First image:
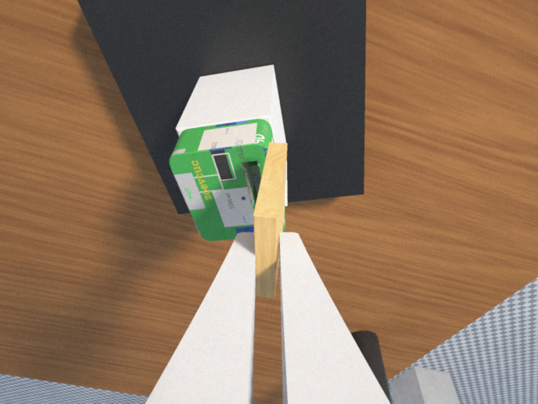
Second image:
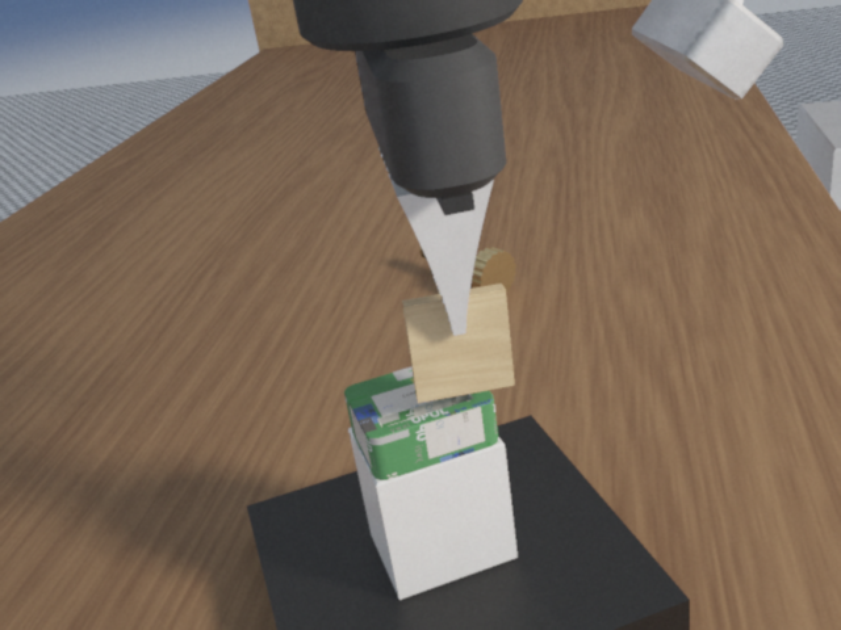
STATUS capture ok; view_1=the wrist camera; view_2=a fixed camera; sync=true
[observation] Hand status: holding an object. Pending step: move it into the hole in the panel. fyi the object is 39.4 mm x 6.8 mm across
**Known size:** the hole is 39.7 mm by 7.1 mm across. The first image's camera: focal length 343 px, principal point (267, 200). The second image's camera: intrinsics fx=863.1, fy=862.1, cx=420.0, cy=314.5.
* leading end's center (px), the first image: (277, 183)
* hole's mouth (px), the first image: (257, 196)
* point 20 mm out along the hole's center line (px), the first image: (254, 227)
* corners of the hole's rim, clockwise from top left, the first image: (240, 163), (256, 161), (271, 225), (258, 226)
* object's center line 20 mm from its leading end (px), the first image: (272, 216)
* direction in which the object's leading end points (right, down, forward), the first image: [0.11, -0.64, 0.76]
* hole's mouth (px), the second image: (425, 408)
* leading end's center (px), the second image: (465, 390)
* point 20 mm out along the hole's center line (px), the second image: (418, 367)
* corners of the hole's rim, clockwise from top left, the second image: (377, 417), (466, 390), (472, 398), (382, 426)
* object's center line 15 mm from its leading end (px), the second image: (461, 357)
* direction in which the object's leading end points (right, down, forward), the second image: [0.13, 0.91, 0.39]
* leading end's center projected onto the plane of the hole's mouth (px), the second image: (468, 412)
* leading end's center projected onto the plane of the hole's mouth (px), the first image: (277, 168)
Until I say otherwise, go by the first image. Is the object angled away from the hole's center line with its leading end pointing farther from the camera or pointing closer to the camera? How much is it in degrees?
1° farther
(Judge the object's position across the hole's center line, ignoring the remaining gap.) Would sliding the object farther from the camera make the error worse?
No
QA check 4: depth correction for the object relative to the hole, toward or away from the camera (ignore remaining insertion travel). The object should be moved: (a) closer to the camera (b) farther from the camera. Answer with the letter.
b
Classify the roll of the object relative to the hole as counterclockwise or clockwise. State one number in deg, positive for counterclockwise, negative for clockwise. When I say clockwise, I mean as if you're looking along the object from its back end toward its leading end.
-10
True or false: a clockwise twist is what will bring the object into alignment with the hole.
False
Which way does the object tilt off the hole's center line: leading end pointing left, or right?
right
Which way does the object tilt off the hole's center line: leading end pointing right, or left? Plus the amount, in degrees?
5° right
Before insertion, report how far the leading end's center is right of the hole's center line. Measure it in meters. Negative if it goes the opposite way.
0.0084
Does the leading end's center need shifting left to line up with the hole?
yes
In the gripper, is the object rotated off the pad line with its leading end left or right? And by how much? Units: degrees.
7° right
